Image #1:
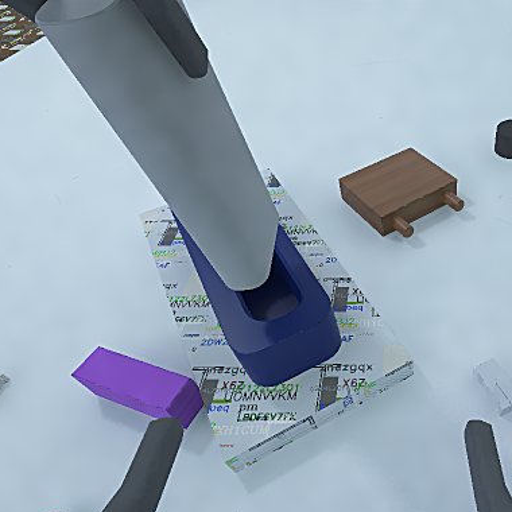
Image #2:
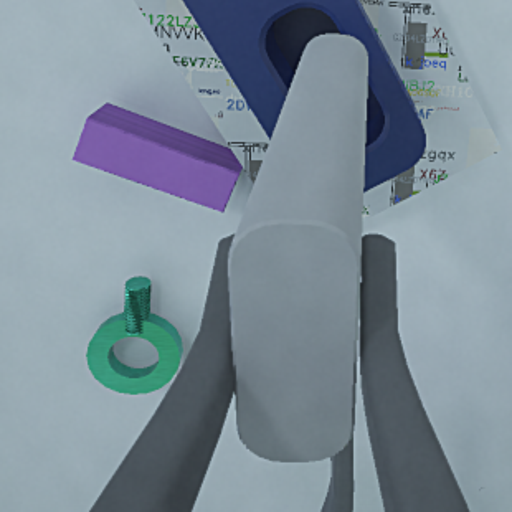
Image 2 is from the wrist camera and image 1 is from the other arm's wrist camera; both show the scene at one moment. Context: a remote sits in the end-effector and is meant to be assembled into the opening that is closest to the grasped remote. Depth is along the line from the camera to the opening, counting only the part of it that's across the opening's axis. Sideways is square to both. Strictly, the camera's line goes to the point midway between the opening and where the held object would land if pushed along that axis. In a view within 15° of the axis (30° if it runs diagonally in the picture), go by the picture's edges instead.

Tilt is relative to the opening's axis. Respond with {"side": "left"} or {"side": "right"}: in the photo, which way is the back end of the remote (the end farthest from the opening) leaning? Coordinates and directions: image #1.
{"side": "left"}
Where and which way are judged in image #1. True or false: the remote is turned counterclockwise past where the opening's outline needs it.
False
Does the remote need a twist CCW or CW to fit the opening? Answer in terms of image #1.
It needs a 30° twist CCW.
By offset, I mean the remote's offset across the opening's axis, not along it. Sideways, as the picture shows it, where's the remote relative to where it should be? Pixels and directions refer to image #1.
Too far right
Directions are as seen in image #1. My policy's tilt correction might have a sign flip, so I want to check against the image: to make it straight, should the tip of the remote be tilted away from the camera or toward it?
The tip should be tilted toward the camera.
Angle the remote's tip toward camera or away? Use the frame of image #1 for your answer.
toward
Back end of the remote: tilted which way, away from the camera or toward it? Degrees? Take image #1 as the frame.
Toward the camera, 4°
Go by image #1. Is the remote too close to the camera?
Yes.
